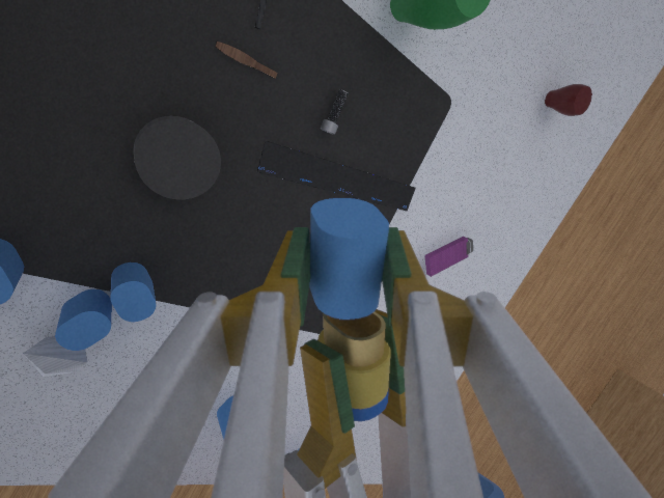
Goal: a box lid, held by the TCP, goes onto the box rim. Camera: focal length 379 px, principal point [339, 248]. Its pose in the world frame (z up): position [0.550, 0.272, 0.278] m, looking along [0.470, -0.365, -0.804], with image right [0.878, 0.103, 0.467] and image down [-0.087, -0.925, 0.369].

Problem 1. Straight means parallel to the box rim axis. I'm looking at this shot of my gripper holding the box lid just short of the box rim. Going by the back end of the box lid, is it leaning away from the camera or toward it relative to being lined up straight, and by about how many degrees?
Toward the camera, 2.2°
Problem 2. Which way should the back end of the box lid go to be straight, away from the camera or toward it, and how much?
Away from the camera, 2.2 degrees.
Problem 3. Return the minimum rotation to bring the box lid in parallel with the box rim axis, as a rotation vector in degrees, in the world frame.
[-4, -1, 2]
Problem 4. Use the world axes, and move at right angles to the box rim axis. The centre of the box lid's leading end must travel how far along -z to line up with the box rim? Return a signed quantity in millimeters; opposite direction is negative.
-3
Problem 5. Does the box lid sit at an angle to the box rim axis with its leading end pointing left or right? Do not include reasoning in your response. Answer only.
Left
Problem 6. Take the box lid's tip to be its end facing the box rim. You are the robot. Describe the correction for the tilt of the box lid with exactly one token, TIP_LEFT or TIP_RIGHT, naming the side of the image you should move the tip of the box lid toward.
TIP_RIGHT
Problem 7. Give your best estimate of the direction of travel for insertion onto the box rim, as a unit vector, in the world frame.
[0.15, -0.99, -0.04]
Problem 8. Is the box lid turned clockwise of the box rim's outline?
Yes.
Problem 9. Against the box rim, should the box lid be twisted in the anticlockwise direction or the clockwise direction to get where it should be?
anticlockwise
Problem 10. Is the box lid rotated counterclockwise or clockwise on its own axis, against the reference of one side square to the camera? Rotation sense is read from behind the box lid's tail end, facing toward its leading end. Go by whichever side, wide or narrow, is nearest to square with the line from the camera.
Counterclockwise
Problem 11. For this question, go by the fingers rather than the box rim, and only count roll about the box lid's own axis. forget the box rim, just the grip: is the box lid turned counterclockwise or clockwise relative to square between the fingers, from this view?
counterclockwise
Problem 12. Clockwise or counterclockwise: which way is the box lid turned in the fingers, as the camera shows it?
counterclockwise
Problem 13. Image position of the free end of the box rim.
[353, 318]
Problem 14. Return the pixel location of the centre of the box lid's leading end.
[343, 292]
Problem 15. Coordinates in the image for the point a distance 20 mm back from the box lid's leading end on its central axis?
[346, 244]
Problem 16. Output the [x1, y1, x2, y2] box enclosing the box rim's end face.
[322, 299, 385, 340]
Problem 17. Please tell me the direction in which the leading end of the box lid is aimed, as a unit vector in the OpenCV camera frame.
[-0.06, 0.86, 0.50]
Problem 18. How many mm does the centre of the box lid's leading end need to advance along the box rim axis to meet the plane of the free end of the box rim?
11 mm
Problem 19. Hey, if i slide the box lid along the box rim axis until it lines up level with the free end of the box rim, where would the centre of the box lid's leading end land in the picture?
[343, 317]
